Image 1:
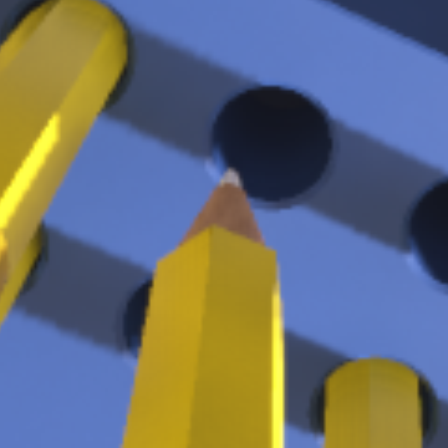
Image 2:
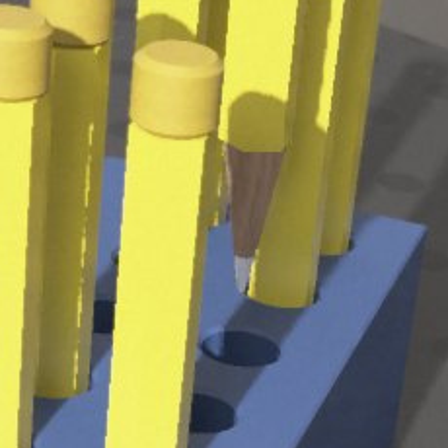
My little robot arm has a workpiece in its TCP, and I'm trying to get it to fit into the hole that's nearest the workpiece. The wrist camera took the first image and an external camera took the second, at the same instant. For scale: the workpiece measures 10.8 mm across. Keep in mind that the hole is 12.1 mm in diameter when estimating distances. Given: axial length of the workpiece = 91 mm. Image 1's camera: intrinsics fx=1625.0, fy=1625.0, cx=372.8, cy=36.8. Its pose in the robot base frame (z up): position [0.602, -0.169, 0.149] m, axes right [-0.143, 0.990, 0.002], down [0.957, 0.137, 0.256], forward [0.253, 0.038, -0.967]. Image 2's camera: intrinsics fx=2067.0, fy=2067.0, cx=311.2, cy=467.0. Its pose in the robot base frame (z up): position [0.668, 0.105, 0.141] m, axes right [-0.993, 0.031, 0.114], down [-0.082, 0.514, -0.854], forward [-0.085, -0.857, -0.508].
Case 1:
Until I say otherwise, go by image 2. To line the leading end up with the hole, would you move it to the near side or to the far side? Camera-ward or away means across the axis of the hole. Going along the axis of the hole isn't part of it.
Near side

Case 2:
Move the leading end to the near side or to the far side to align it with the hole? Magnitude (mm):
Near side, 3.2 mm

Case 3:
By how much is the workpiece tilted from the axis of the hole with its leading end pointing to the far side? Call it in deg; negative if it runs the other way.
3

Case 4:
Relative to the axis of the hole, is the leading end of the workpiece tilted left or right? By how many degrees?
Right, 1°

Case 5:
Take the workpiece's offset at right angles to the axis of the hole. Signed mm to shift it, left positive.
-0.9 mm

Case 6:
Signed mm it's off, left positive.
0.9 mm
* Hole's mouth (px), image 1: (270, 146)
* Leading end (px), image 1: (230, 175)
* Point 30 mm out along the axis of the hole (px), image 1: (248, 265)
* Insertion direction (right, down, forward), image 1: [0.00, -0.26, 0.97]
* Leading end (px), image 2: (241, 290)
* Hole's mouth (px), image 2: (241, 345)
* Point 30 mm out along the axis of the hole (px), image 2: (261, 159)
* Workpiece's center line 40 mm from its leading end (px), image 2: (265, 38)
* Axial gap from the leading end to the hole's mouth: 7.6 mm
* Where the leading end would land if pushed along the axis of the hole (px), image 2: (236, 335)
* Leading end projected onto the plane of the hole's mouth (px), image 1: (237, 149)

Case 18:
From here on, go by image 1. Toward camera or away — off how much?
1.0 mm away from the camera.
